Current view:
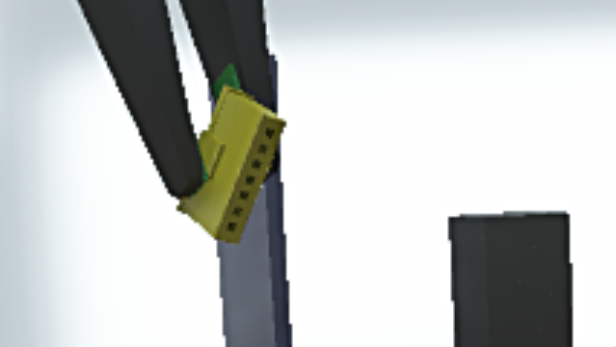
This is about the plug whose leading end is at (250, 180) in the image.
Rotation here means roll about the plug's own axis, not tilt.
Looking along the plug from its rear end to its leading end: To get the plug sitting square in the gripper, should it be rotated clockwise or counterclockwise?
clockwise

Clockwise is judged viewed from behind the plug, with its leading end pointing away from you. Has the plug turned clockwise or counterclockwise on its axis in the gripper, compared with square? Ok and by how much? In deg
counterclockwise, 21.9°
